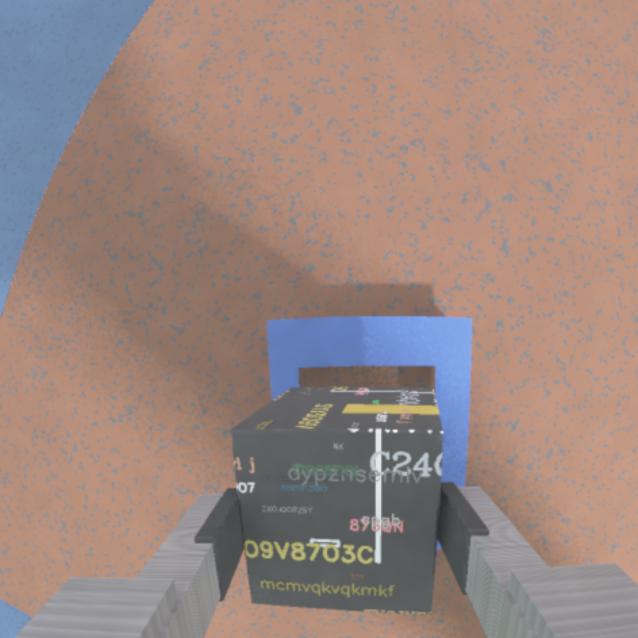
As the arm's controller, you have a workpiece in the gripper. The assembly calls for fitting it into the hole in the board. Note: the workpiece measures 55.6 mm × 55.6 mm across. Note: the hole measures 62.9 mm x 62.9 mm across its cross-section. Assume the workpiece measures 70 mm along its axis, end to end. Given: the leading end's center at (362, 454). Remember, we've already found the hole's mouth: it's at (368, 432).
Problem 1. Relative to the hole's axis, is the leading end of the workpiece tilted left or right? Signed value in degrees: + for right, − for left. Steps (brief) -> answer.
Leading end at (362, 454)
50 mm back along its center line: (345, 501)
If it were straight, that would be at (368, 500)
The difference has a component of 23.0 px left
At about 3.23 px/mm, that's 23.0 / 3.23 = 7.1 mm
Its tail end leans asin(7.1 / 50) = 8° that way, so its leading end points right
So: +8
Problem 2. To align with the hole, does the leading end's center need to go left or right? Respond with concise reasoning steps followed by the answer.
Leading end at (362, 454), hole at (368, 432)
Gap along the axis ≈ 32.2 mm
Pushed straight in, it lands at (359, 434)
Its miss has a component of 8.7 px left
Scale that way ≈ 2.13 px/mm
Offset = 8.7 / 2.13 = 4.1 mm
So: right
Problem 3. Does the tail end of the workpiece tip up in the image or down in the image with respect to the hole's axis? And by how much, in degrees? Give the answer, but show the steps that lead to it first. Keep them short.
Leading end at (362, 454)
50 mm back along its center line: (345, 501)
If it were straight, that would be at (368, 500)
The difference has a component of 1.5 px down in the image
At about 2.99 px/mm, that's 1.5 / 2.99 = 0.5 mm
Its tail end leans asin(0.5 / 50) = 1° that way, so its leading end points up in the image
So: down, 1 deg
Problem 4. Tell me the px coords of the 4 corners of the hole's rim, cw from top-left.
(298, 367), (436, 365), (432, 493), (305, 496)
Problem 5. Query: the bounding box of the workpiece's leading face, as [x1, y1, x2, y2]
[293, 388, 431, 517]
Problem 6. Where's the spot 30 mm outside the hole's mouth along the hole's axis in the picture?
(372, 450)
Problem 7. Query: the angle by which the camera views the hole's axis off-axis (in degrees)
14 deg
